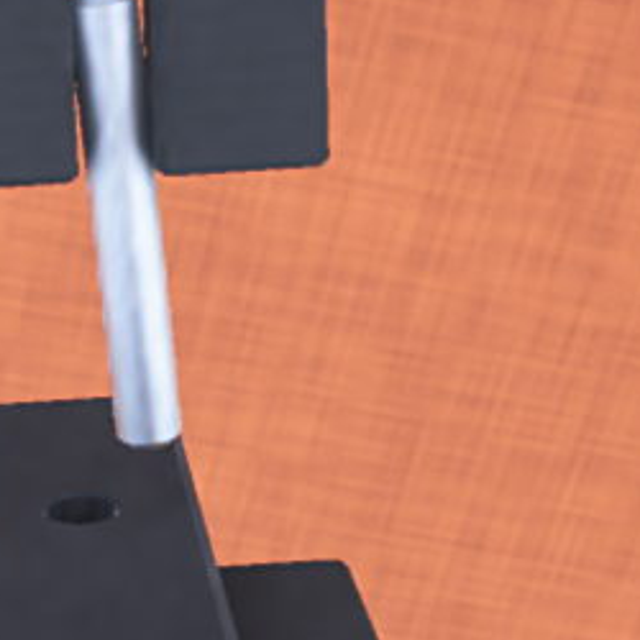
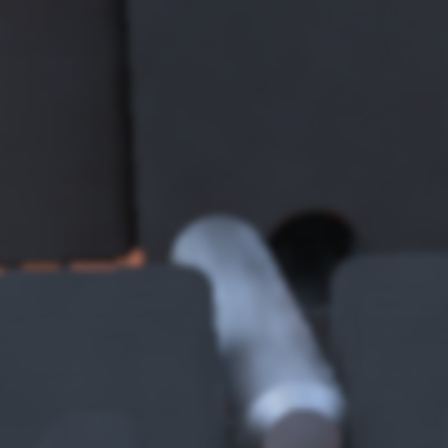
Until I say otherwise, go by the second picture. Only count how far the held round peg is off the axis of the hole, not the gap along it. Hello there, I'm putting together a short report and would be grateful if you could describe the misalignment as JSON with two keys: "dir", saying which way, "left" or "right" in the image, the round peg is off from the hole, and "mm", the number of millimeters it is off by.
{"dir": "left", "mm": 4.8}
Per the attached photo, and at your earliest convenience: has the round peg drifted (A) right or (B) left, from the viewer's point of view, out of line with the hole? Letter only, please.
B
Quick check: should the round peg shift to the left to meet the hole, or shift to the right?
It should shift to the right.
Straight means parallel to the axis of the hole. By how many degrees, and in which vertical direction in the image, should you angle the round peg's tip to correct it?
2° up
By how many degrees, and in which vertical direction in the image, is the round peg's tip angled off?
2° down
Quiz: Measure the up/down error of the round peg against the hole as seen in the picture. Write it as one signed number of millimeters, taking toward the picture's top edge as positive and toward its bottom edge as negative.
+1.5 mm
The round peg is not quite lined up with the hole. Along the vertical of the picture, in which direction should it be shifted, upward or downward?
Downward
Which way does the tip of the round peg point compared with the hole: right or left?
Left
